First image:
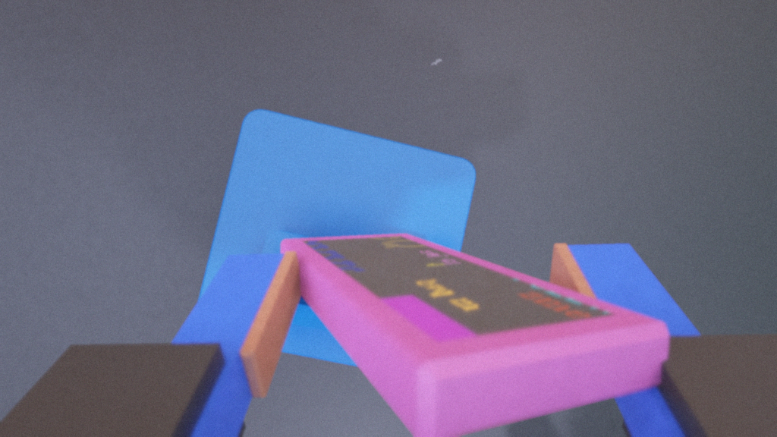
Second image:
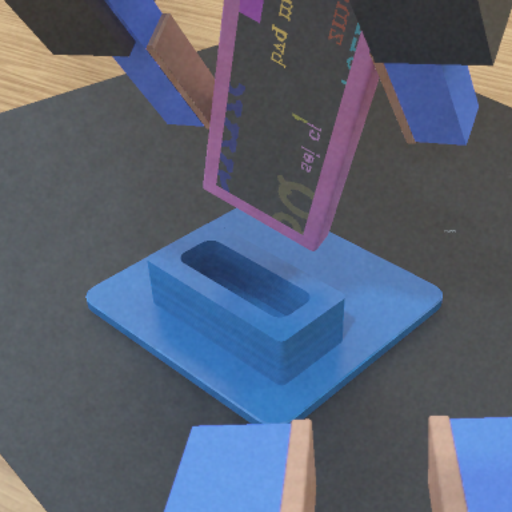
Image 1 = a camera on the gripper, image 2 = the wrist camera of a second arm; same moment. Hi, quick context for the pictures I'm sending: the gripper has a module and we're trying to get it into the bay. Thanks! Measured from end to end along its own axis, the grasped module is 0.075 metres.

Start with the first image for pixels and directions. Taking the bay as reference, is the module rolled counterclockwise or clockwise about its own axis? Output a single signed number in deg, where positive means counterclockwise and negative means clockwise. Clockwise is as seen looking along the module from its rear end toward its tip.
14
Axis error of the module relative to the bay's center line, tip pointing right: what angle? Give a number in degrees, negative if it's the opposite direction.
-17
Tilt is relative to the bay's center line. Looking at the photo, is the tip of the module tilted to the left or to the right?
To the left.
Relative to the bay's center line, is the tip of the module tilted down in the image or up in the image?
up
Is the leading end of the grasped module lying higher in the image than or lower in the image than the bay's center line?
higher
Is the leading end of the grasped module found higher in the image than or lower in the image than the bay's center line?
higher
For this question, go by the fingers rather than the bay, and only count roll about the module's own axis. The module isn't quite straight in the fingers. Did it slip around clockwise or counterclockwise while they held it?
It slipped around clockwise, 4 degrees.
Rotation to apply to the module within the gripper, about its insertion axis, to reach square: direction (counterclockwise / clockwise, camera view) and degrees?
counterclockwise, 4°
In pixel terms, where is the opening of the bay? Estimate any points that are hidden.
x=345, y=289
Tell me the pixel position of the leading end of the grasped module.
x=346, y=251
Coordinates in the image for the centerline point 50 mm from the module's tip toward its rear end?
x=445, y=309
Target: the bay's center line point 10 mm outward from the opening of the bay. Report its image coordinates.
x=346, y=294
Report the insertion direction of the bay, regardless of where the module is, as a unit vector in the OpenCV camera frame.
[-0.11, 0.05, 0.99]
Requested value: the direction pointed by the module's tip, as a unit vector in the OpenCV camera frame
[-0.39, -0.11, 0.91]
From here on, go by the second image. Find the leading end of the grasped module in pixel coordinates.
x=264, y=213
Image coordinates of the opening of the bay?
x=243, y=276
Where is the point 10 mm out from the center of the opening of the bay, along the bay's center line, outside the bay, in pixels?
x=241, y=244
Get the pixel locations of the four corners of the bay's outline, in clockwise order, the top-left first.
x=174, y=257, x=210, y=237, x=315, y=296, x=280, y=321
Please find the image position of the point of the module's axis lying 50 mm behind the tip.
x=300, y=48
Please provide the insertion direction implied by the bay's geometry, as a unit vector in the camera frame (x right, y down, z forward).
[-0.02, 0.73, 0.68]
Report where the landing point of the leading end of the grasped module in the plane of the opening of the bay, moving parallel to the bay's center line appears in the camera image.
x=266, y=254
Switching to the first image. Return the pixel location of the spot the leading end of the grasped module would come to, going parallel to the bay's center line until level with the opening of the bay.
x=346, y=250
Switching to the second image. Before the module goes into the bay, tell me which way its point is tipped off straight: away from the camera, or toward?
Away
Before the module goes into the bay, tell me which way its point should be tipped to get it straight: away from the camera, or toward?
Toward
